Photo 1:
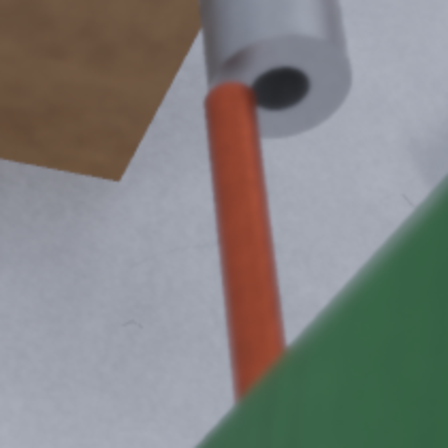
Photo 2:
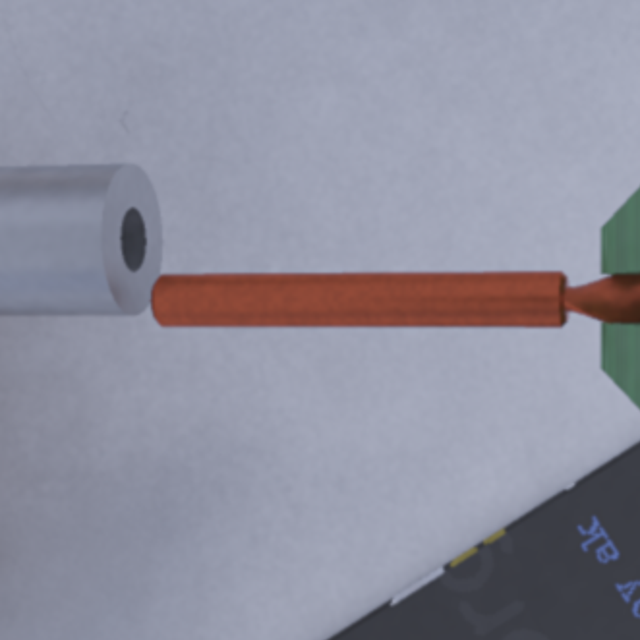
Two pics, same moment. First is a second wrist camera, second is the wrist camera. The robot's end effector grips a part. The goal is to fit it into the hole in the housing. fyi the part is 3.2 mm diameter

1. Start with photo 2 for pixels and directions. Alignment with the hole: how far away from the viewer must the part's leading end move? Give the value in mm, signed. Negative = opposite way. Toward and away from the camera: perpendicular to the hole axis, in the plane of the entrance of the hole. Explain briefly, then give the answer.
Photo 2: leading end at (158, 300), hole at (133, 239)
Photo 1: leading end at (229, 96), hole at (279, 89)
Let g be the gap along the axis, d the offset away from photo 2's camera, and s the offset downward in photo 2
s ≈ 3.6 mm
In photo 2 it looks 1.4 mm out along the axis: 0.92 g + 0.39 d - 0.01 s = 1.4
In photo 1 it looks -3.1 mm across the axis (right is positive): -0.51 d - 0.86 s = -3.1
Solving: g = 1.6 mm, d = 0.0 mm
Final answer: 0.0
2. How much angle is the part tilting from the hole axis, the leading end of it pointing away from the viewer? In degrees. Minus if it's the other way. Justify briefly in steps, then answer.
Leading end at (158, 300)
20 mm back along its center line: (496, 299)
If it were straight, that would be at (496, 299)
The difference has a component of 0.0 px toward the viewer
At about 2.75 px/mm, that's 0.0 / 2.75 = 0.0 mm
Its back end leans asin(0.0 / 20) = 0° that way
Final answer: 0
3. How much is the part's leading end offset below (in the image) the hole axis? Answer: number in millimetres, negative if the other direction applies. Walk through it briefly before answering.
Leading end at (158, 300), hole at (133, 239)
Gap along the axis ≈ 1.5 mm
Pushed straight in, it lands at (135, 300)
Its miss has a component of 60.9 px toward the bottom of the picture
Scale that way ≈ 17.01 px/mm
Offset = 60.9 / 17.01 = 3.6 mm
Final answer: 3.6
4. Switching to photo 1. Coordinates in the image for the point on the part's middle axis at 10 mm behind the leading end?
(243, 222)
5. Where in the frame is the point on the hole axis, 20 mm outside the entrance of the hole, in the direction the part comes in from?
(315, 348)
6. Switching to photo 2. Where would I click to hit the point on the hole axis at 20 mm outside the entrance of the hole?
(469, 235)
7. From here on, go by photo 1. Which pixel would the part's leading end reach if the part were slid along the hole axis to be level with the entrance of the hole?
(227, 79)
